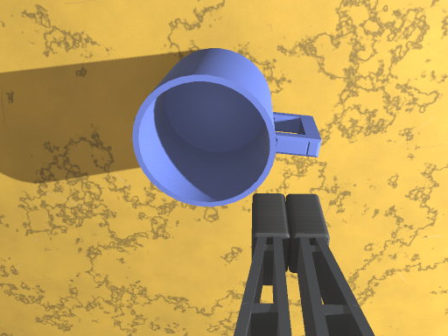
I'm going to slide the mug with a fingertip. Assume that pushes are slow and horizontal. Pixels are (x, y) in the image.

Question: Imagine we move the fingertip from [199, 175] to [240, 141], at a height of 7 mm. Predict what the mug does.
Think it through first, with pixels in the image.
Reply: In the image, it goes mostly right.
The center of mass is at [220, 120]. Projected to the push's height, it's at [223, 108].
The push's line passes below the center of mass.
Pushing right, below the center of mass, turns it counterclockwise.
Answer: It slides, and turns counterclockwise by about 25° (seen from above).
